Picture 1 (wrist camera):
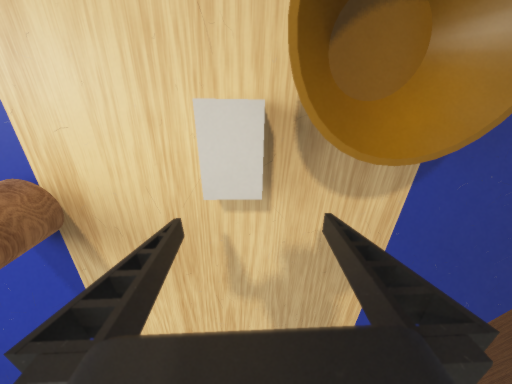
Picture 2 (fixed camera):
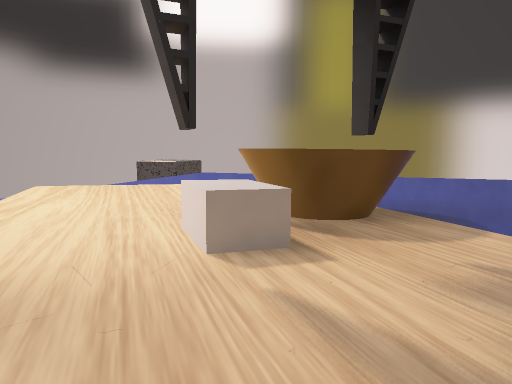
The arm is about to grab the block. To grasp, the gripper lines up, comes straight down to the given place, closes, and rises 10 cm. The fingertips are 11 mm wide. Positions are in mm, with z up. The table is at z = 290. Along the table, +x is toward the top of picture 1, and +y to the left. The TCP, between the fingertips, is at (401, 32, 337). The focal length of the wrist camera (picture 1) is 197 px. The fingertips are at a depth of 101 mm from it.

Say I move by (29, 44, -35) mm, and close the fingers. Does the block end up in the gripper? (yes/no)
no
